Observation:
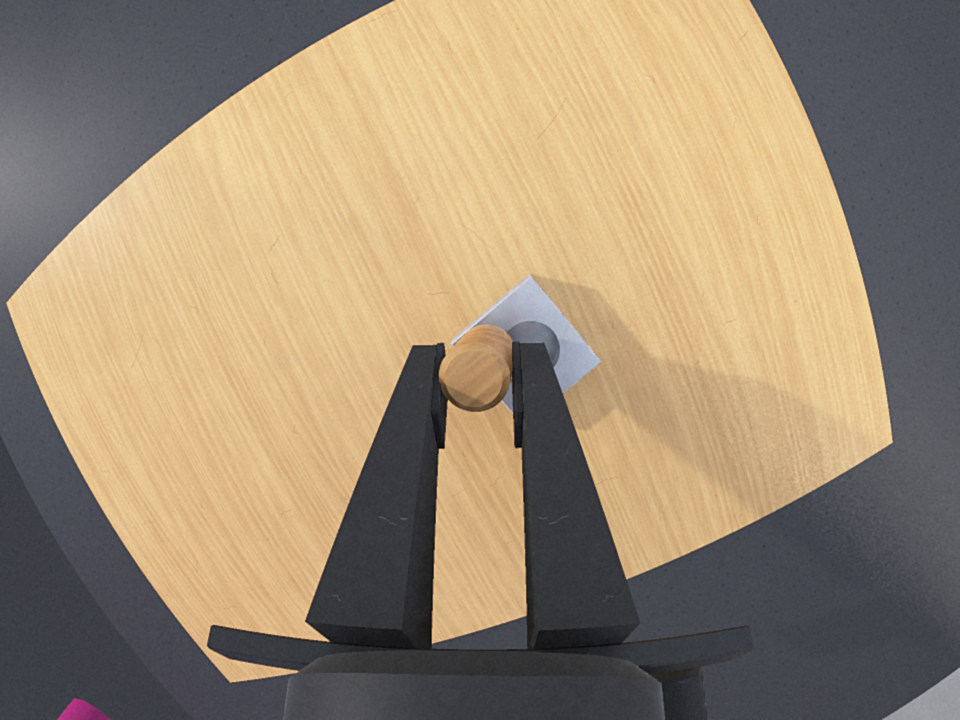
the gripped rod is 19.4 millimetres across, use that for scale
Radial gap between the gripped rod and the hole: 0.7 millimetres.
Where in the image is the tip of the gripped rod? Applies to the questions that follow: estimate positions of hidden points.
[487, 351]
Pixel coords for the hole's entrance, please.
[530, 350]
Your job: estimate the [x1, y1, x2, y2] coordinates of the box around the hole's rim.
[500, 320, 560, 378]
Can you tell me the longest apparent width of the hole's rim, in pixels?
59 px
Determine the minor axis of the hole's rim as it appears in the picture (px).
58 px
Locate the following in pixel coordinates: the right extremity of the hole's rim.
[560, 350]
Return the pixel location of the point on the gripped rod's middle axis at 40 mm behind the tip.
[474, 378]
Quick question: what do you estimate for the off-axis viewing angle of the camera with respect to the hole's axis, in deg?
12°
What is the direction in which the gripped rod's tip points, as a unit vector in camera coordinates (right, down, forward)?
[0.09, -0.20, 0.98]
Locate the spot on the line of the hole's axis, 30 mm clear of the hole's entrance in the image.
[534, 371]
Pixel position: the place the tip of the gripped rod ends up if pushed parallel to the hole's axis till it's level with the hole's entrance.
[487, 349]
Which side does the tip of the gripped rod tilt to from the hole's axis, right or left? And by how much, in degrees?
Right, 2°
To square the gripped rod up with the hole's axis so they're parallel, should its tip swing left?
Yes
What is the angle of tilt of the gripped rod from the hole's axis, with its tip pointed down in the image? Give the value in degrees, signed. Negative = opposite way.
2
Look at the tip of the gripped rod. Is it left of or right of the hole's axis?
Left
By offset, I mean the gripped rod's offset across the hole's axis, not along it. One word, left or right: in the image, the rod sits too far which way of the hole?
left
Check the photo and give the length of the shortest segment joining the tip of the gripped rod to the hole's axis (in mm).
15.0 mm
